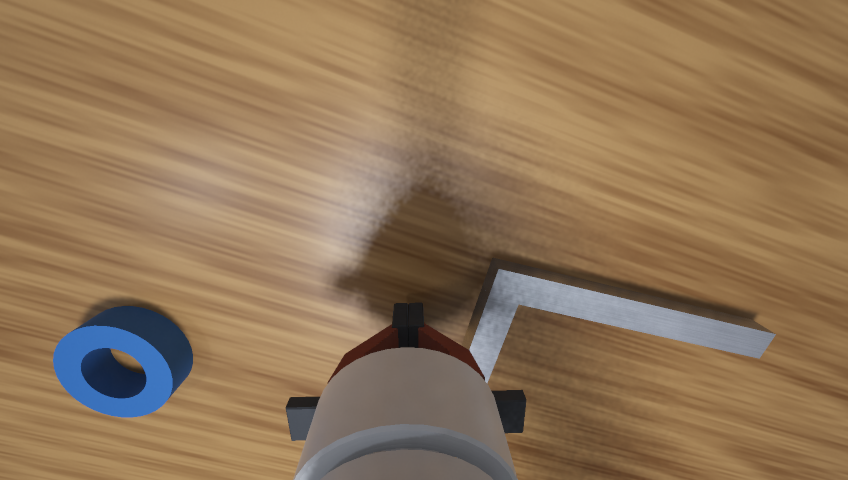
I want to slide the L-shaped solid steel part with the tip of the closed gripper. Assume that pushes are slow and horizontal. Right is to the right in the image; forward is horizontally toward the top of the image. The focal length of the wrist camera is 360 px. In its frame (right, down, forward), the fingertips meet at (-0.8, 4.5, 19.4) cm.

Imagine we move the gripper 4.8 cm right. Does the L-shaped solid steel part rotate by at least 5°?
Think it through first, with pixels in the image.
The push goes from (409, 324) to (498, 322).
In the image, it goes mostly right.
The center of mass is at (582, 321).
The push's line passes through the center of mass.
Pushing right, through the center of mass, slides it with almost no turn.
Answer: No.

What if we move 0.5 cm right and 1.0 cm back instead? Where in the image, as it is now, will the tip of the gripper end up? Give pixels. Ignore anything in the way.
(418, 339)
